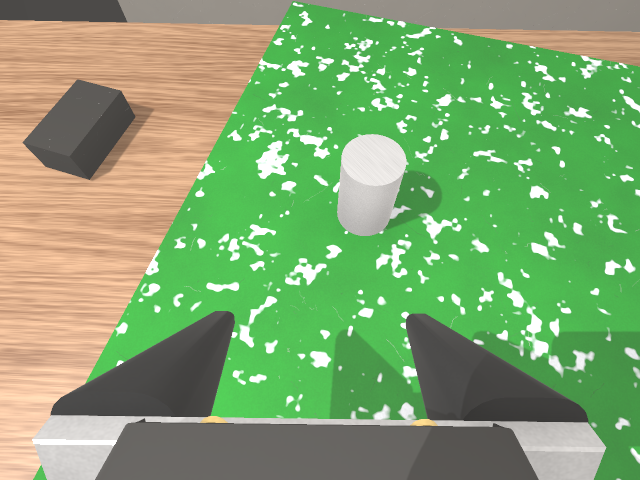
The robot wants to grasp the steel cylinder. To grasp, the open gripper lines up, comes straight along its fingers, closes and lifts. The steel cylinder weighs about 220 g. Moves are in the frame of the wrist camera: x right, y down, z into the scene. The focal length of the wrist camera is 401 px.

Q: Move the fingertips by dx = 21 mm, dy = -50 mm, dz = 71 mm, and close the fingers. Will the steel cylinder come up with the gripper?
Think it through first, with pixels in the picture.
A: Open fingertips: [311, 182] and [417, 184]
Their height above the table: 28 mm
Way in: clear.
The fingers overlap it by 20 mm from their tips.
Width at the pads: 27 mm
Once gripped, the pads press on it about 5° from head-on.
Weight: about 220 g
Center of mass: [368, 188]
The pads can hold that.
Answer: Yes.

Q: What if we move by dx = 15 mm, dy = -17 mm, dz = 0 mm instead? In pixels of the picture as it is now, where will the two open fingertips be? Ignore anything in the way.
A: [287, 261] and [458, 263]

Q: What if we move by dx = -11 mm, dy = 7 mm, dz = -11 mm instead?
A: [185, 352] and [373, 354]

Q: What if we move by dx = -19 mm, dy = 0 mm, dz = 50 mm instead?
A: [214, 295] and [334, 297]

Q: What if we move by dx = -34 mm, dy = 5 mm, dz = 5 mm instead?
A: [127, 332] and [290, 334]
